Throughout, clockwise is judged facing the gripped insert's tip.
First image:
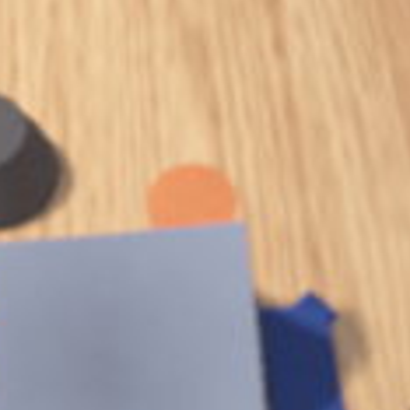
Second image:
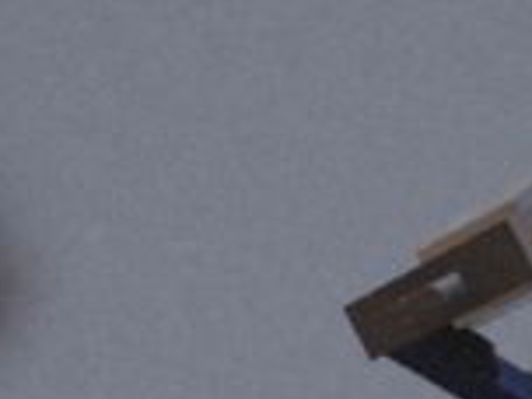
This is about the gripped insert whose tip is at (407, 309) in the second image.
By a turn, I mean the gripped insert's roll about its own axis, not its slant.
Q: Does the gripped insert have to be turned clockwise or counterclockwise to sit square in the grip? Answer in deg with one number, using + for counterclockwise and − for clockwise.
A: 6
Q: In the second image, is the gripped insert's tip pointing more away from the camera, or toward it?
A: toward
